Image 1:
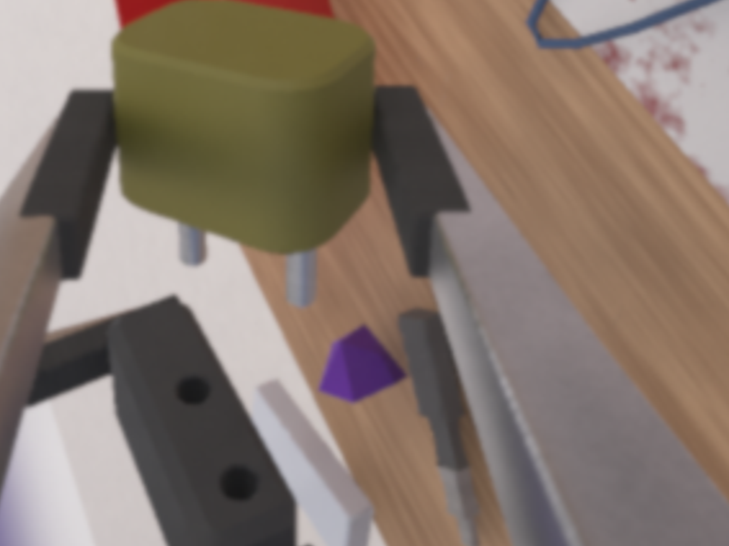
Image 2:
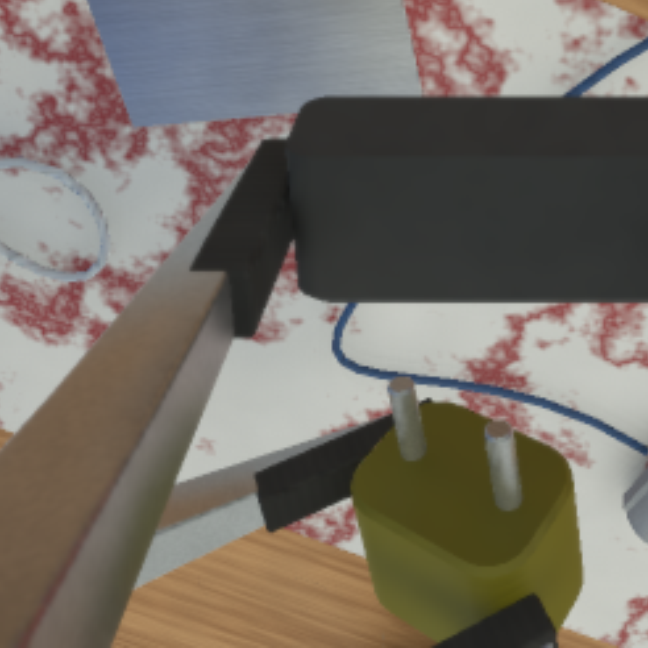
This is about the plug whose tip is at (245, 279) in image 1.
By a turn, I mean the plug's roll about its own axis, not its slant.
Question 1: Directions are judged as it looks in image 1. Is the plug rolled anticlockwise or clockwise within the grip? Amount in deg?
31° clockwise
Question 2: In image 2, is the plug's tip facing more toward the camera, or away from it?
Toward
